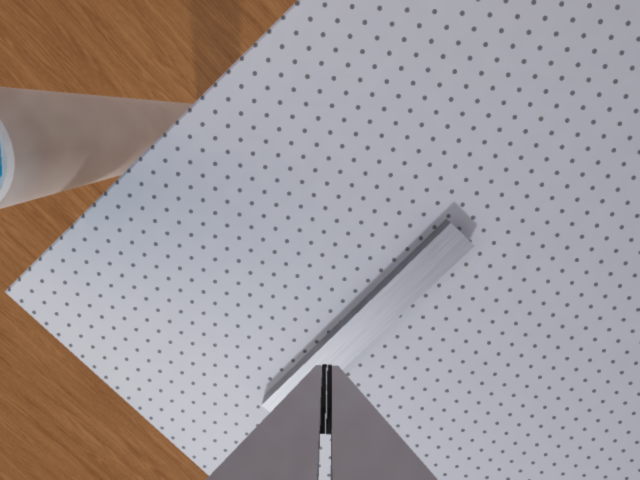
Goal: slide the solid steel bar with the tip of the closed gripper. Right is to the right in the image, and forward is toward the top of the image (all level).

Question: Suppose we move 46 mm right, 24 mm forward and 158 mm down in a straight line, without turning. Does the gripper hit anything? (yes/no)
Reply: no
